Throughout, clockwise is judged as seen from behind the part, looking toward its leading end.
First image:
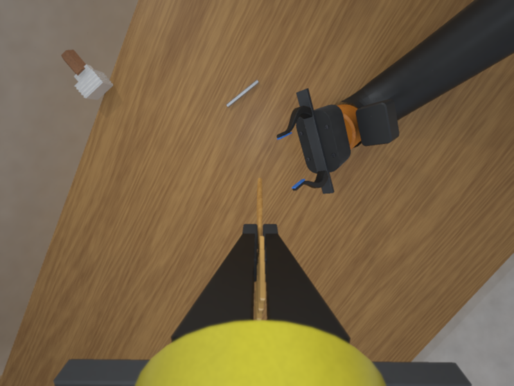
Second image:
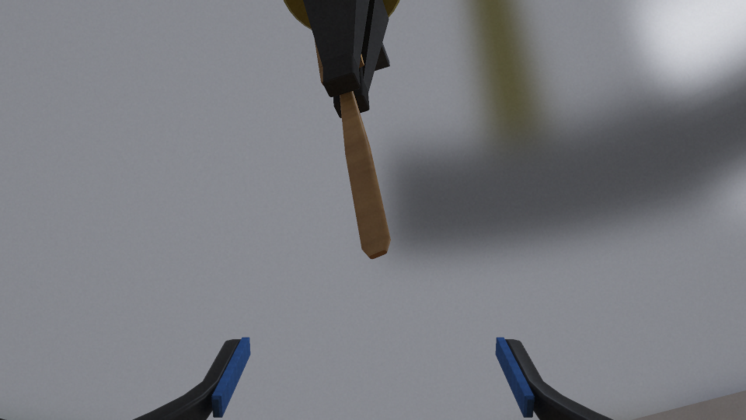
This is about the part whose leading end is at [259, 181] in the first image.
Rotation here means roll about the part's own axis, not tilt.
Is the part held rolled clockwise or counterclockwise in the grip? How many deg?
Clockwise, 7°
